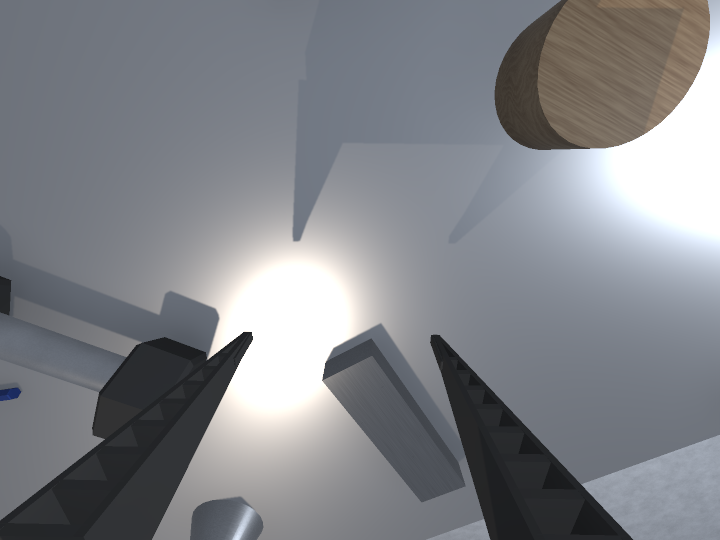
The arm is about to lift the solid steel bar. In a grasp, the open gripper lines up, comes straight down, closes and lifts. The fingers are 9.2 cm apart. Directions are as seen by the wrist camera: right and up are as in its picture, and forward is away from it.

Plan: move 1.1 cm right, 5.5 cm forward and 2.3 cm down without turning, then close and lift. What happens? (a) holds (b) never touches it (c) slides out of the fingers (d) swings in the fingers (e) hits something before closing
c
